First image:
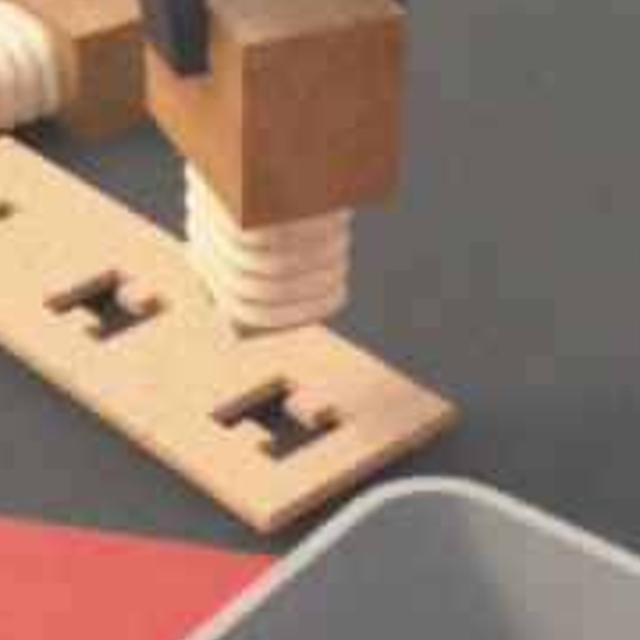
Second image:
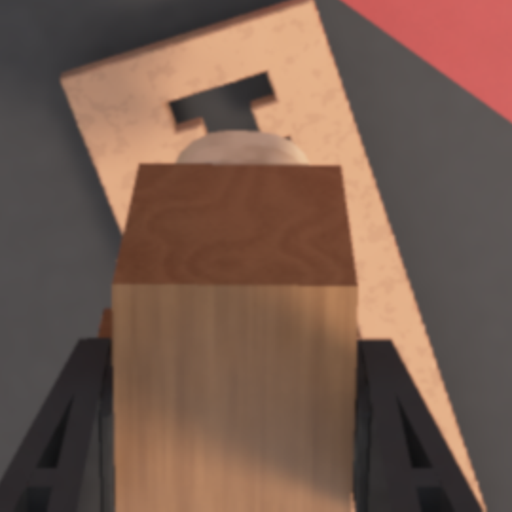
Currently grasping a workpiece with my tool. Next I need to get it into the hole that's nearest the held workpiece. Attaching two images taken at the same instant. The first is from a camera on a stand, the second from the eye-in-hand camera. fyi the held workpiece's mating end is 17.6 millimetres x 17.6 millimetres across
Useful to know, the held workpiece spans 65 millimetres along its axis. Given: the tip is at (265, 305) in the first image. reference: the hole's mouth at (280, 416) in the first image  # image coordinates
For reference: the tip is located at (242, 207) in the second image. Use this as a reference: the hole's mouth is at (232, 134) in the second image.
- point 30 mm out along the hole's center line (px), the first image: (278, 276)
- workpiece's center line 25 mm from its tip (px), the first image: (267, 184)
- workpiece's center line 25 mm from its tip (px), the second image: (239, 283)
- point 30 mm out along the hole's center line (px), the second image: (231, 215)
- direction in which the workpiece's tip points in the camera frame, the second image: [0.00, -0.24, 0.97]
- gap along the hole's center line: 23 mm
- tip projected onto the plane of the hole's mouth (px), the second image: (242, 146)
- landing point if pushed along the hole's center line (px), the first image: (266, 411)
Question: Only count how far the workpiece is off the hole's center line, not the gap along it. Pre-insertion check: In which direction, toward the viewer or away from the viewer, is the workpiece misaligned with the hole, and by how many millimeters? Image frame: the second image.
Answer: Away from the viewer, 2 mm
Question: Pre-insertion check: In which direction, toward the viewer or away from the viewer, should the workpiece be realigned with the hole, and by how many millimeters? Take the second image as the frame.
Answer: Toward the viewer, 2 mm
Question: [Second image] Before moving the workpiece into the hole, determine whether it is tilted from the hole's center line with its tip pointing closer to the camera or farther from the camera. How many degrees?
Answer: 2° farther
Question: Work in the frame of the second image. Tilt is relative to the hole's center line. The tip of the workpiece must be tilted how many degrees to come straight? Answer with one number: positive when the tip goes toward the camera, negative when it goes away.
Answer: +2°
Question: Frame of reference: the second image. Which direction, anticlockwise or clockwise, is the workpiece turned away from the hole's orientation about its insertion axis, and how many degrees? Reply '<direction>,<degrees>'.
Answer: clockwise,19
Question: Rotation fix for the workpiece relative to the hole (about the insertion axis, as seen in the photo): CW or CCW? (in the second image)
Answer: CCW
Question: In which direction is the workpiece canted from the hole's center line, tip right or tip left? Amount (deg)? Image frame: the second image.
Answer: 1° right
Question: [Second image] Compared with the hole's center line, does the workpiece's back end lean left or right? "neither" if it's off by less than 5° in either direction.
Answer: neither
